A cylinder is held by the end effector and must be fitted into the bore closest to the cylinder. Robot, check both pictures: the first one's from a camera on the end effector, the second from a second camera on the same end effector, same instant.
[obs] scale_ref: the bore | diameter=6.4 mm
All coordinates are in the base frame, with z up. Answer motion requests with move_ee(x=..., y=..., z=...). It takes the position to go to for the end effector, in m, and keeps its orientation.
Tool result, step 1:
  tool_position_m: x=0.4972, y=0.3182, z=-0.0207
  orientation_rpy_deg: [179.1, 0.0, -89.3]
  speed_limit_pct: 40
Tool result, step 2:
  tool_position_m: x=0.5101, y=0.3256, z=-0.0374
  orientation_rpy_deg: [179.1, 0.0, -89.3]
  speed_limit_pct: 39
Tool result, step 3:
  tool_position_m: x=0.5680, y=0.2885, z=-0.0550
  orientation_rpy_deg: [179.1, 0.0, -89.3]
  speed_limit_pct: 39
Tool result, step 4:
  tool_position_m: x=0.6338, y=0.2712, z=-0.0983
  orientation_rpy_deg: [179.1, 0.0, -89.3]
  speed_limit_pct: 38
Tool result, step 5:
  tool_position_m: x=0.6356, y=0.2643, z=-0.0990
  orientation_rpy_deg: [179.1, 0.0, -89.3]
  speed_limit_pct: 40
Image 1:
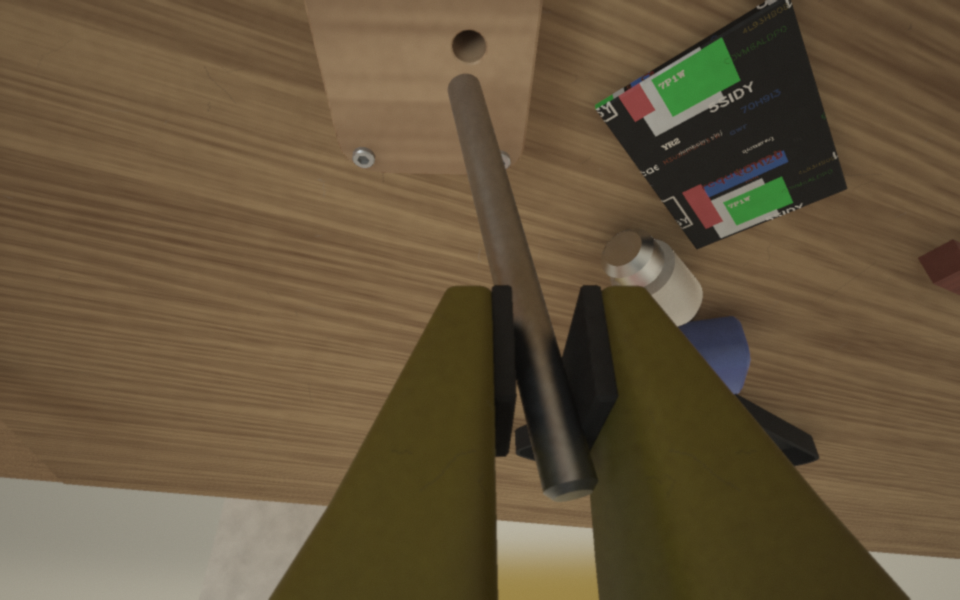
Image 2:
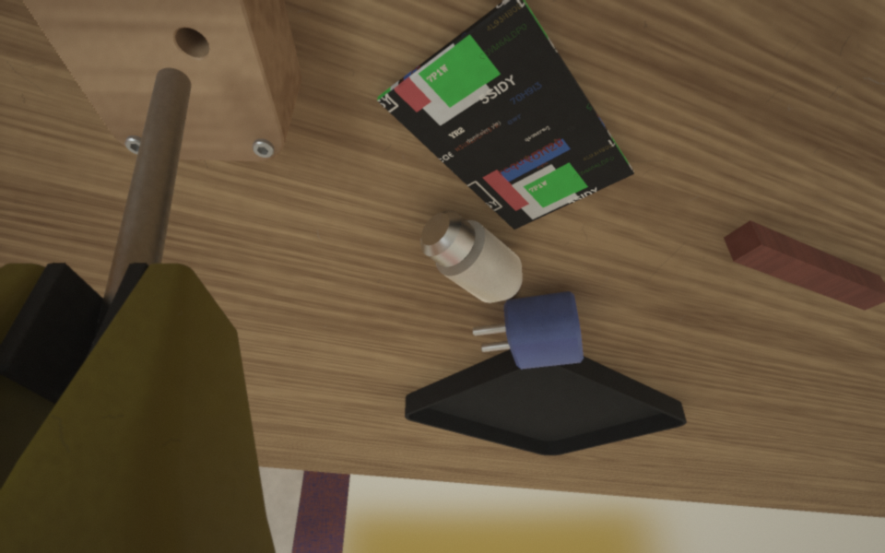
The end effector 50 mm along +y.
move_ee(x=0.6356, y=0.3143, z=-0.0990)

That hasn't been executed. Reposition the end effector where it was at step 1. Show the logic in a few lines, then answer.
Now at x=0.6356, y=0.2643, z=-0.0990
Move by x=-0.1384, y=0.0539, z=0.0783
x: 0.6356 - 0.1384 = 0.4972
y: 0.2643 + 0.0539 = 0.3182
z: -0.0990 + 0.0783 = -0.0207
Answer: move_ee(x=0.4972, y=0.3182, z=-0.0207)
